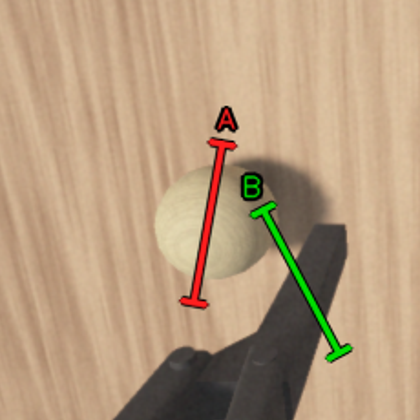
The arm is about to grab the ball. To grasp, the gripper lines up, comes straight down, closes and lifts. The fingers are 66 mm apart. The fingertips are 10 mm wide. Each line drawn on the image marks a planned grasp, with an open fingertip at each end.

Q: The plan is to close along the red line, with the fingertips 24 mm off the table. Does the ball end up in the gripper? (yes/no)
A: yes
